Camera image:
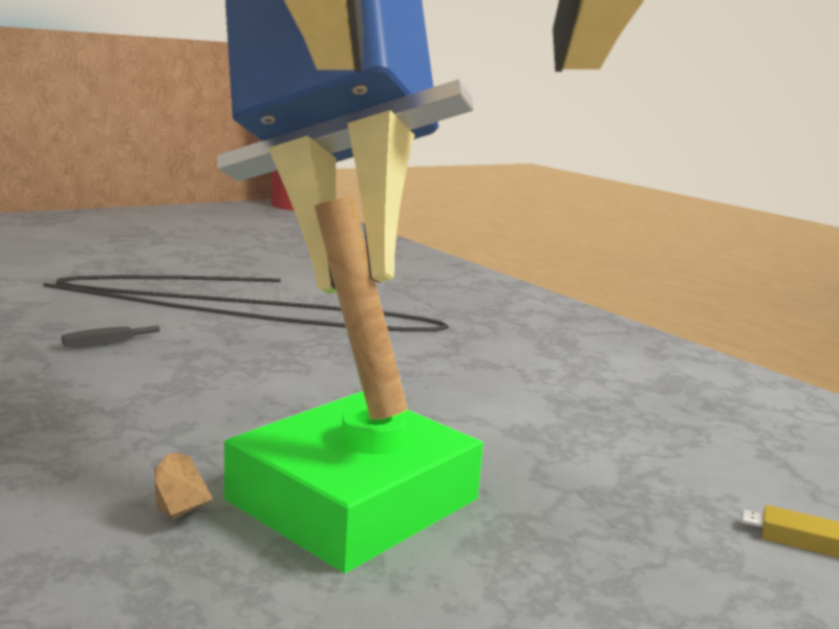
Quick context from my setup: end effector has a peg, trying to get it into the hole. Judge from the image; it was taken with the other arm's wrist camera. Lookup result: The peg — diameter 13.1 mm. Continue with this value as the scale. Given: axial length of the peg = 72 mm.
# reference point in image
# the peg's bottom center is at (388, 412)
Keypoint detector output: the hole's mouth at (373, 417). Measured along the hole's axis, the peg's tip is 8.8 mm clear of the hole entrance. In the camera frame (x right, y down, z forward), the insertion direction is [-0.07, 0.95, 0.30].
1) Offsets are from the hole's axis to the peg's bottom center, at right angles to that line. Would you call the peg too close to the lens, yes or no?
Yes

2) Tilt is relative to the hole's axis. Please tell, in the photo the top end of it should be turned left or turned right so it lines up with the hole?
right

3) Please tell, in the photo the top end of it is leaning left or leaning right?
left

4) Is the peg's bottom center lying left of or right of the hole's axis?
Right

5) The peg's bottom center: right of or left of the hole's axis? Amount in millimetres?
5.0 mm right

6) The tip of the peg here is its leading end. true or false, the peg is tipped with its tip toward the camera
true

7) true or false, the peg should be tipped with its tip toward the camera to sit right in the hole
false
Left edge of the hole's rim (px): (354, 416)
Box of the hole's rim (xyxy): [354, 409, 392, 425]
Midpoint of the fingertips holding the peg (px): (355, 285)
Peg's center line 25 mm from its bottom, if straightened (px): (393, 341)
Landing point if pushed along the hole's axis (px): (387, 437)
